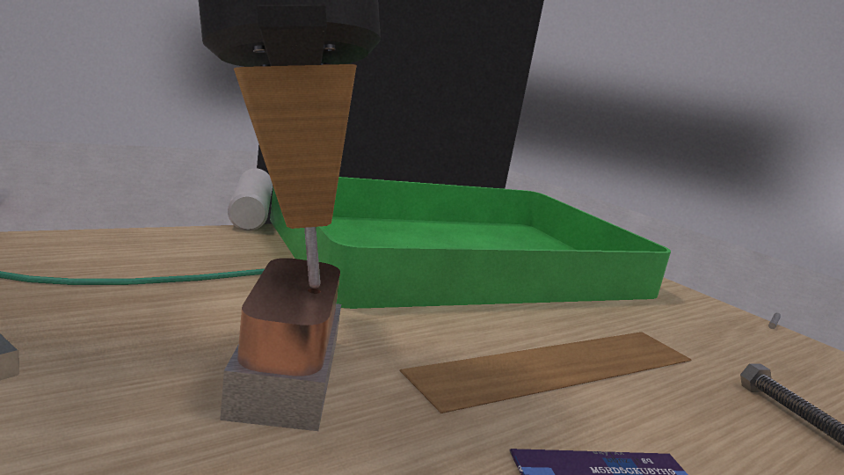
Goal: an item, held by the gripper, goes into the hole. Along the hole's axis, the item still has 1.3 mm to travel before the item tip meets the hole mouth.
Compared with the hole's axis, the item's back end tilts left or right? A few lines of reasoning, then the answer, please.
Tip at (315, 288)
20 mm back along its center line: (310, 236)
If it were straight, that would be at (321, 238)
The difference has a component of 10.7 px left
At about 2.72 px/mm, that's 10.7 / 2.72 = 3.9 mm
Its back end leans asin(3.9 / 20) = 11° that way, so its tip points right
So: Left
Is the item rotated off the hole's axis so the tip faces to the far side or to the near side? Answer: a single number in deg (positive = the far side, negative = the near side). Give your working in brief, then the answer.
Tip at (315, 288)
20 mm back along its center line: (310, 236)
If it were straight, that would be at (321, 238)
The difference has a component of 3.1 px to the far side
At about 0.81 px/mm, that's 3.1 / 0.81 = 3.8 mm
Its back end leans asin(3.8 / 20) = 11° that way, so its tip points to the near side
So: -11
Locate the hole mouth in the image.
(314, 291)
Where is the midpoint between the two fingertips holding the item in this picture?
(309, 226)
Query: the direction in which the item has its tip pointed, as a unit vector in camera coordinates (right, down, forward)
[0.06, 0.99, 0.12]
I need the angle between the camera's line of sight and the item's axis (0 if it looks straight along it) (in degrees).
79 degrees
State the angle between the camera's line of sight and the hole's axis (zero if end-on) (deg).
67 degrees
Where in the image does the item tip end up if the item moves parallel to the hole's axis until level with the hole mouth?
(314, 291)
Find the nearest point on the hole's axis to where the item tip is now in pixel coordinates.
(314, 287)
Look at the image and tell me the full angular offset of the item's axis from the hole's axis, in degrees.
16 degrees
